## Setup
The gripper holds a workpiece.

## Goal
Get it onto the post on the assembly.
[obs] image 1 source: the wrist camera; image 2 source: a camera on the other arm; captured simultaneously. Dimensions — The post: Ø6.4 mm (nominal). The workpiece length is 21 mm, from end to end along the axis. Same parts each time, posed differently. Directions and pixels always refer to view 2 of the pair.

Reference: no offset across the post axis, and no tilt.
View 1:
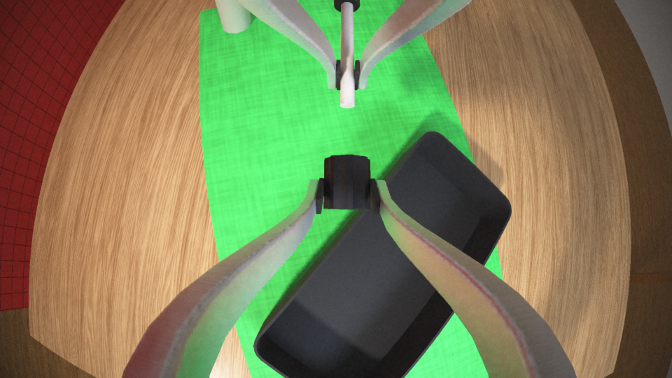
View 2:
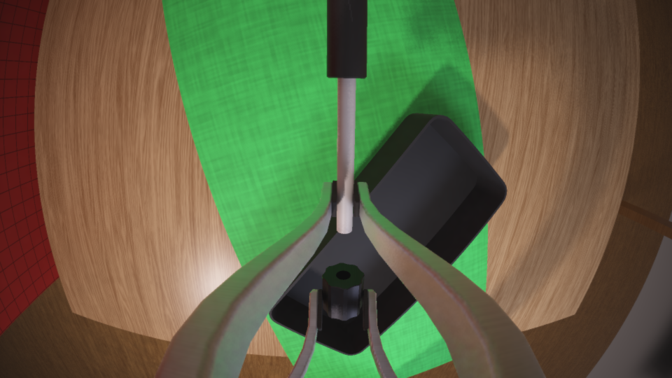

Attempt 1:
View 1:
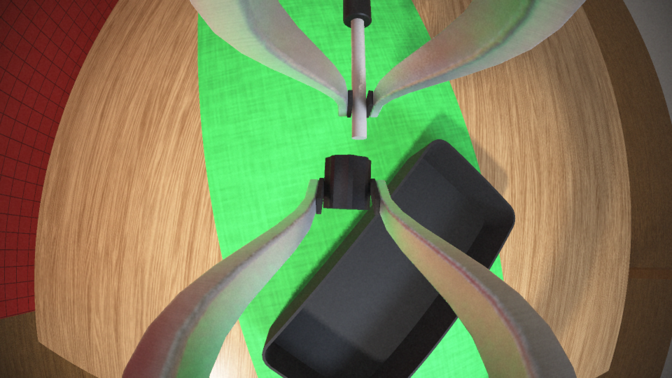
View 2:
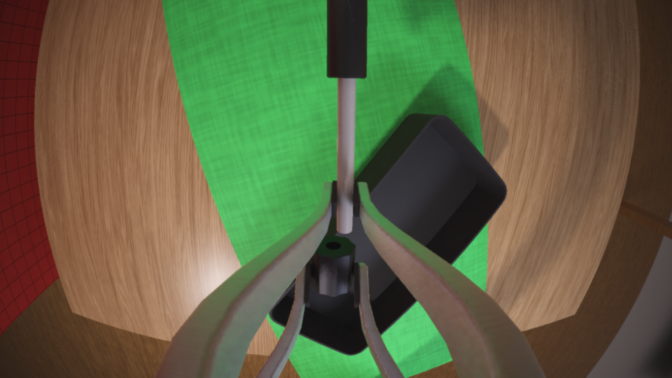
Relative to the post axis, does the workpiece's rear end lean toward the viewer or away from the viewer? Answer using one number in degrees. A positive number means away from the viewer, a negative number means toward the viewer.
-2
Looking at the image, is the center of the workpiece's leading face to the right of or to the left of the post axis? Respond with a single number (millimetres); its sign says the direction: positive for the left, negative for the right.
+4.6

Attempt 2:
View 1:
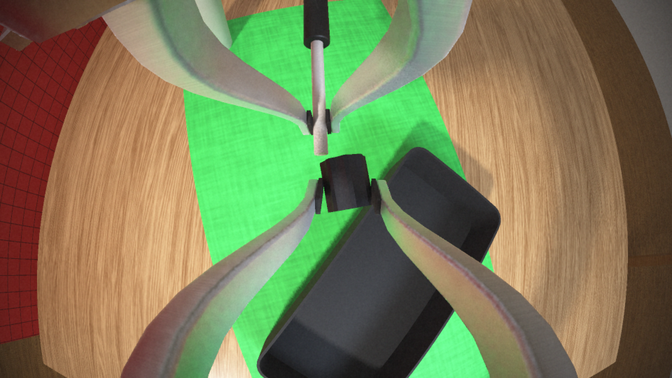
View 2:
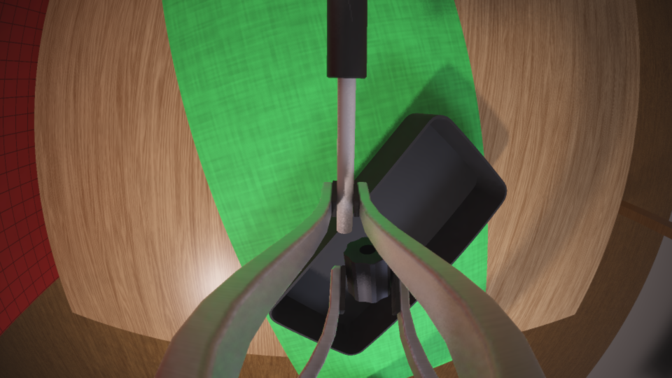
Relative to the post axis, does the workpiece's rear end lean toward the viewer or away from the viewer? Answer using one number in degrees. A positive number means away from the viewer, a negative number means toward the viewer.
+1
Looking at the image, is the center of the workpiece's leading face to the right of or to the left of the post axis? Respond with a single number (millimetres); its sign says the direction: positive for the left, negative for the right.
-9.8

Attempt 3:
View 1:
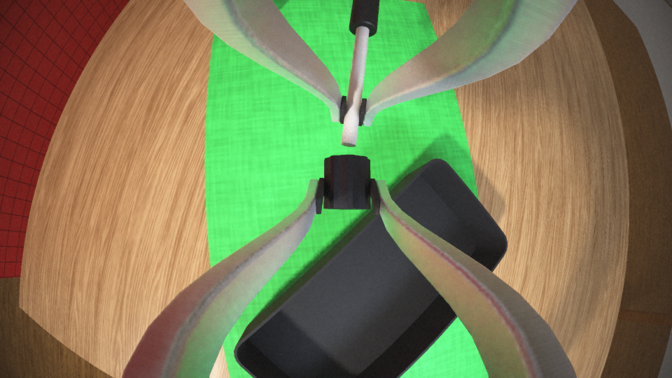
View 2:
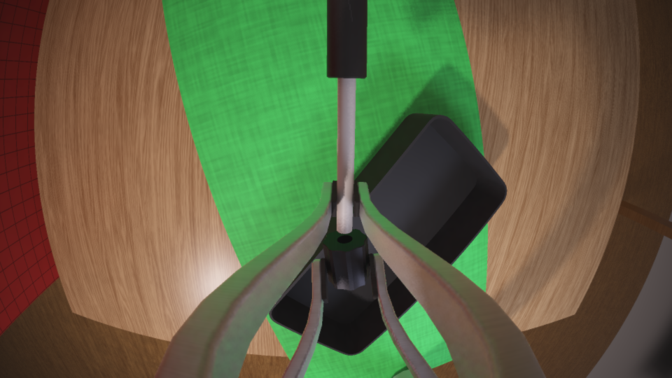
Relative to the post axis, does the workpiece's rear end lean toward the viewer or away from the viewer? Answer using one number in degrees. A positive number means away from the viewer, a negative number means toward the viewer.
-1
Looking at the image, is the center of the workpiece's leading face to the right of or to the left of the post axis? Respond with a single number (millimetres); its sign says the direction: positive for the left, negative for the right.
-0.3

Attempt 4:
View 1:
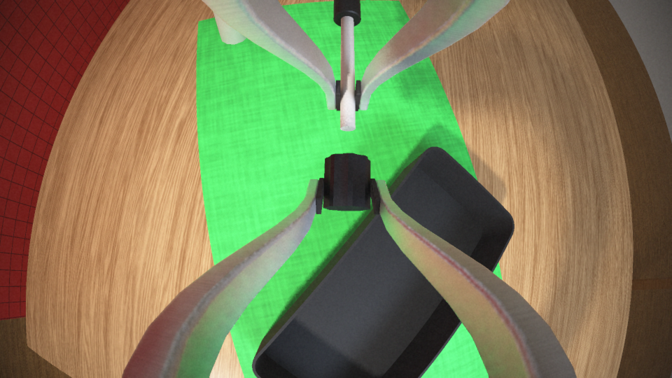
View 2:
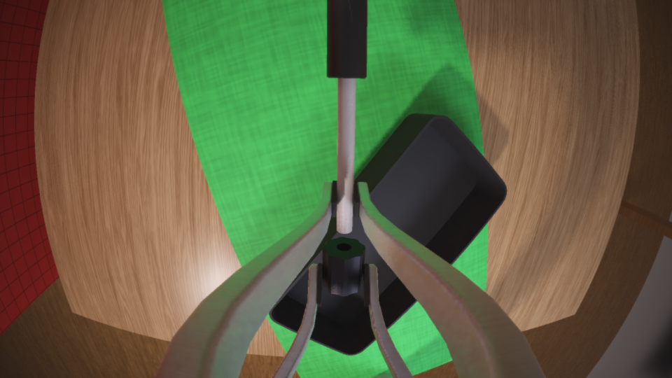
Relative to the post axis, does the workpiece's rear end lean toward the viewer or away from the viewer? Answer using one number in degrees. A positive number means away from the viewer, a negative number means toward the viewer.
-3

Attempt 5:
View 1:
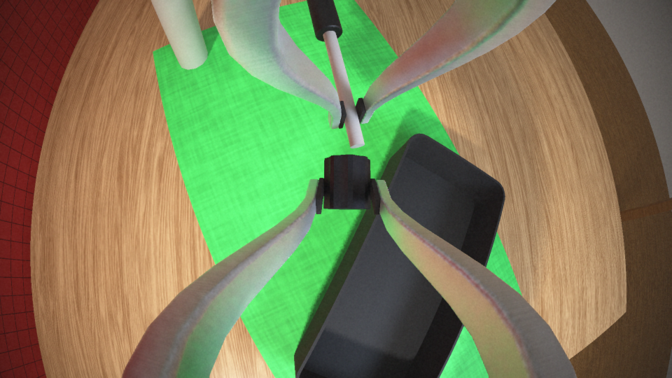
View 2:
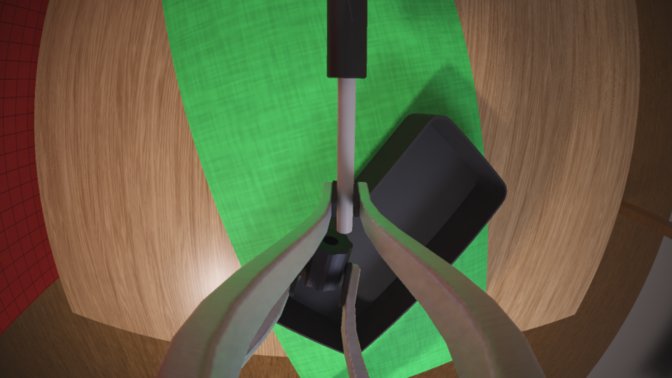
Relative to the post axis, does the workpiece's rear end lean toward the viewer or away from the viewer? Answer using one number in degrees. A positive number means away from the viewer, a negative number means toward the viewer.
0
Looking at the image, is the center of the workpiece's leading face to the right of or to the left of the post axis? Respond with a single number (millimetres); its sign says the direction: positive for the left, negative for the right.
+5.6
